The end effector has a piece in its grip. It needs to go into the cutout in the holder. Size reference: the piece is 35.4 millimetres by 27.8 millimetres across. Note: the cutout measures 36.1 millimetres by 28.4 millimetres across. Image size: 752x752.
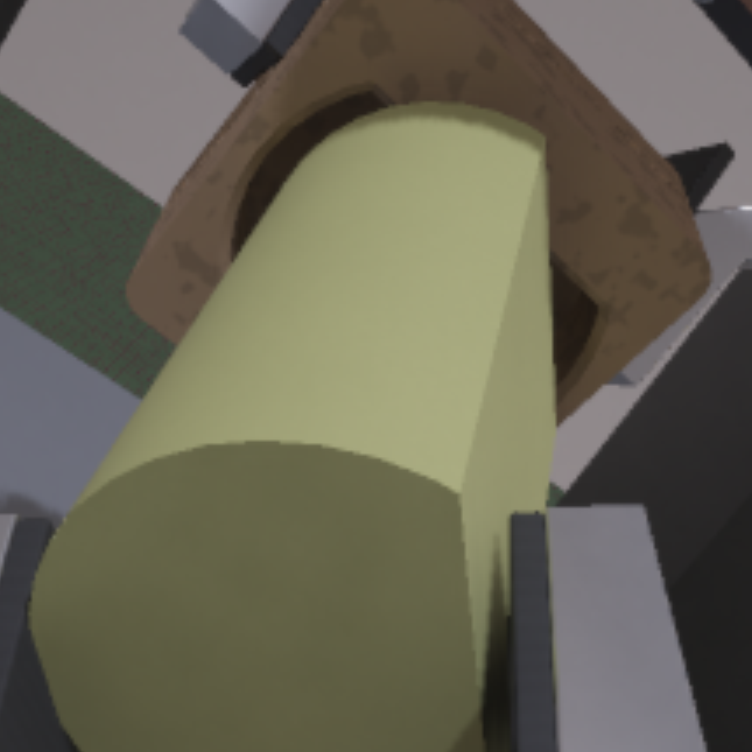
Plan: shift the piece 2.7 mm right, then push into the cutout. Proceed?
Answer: No. That move goes the wrong way. Tilt the piece's tail end 7° right, pivoting on its leading end. Twist it 42° counterclockwise, as seen from its tail end. Shift the piece 2.7 mm left. Then slide it straight in.
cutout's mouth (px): x=416, y=287
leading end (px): x=444, y=299
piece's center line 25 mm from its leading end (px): x=400, y=433
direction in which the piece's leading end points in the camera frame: [0.13, -0.65, 0.75]
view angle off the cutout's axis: 24°
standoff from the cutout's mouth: 2.5 mm
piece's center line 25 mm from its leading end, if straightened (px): x=439, y=436
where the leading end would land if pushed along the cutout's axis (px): x=445, y=287
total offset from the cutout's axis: 2.7 mm
